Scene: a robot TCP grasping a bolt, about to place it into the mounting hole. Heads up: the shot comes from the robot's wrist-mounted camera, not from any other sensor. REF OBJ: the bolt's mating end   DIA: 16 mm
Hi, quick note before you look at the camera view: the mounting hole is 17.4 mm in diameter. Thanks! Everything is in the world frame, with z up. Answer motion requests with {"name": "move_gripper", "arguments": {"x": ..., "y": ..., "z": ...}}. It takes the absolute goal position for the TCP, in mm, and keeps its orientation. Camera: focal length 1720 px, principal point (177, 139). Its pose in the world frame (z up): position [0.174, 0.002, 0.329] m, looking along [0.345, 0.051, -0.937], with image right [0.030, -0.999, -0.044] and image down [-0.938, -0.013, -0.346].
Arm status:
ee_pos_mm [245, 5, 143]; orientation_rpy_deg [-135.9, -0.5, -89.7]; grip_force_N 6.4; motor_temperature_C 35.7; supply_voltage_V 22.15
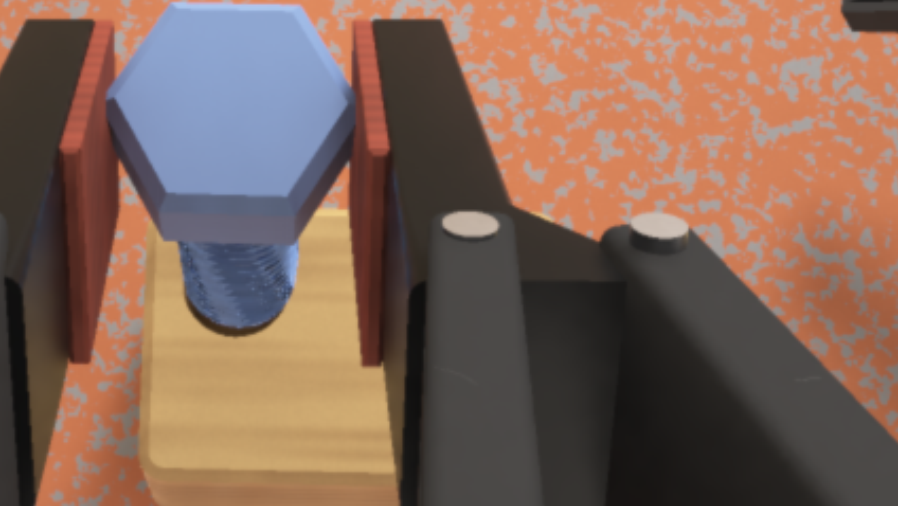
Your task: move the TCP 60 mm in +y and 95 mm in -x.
{"name": "move_gripper", "arguments": {"x": 150, "y": 65, "z": 143}}
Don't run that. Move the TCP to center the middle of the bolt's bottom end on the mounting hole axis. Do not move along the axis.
{"name": "move_gripper", "arguments": {"x": 255, "y": 6, "z": 143}}
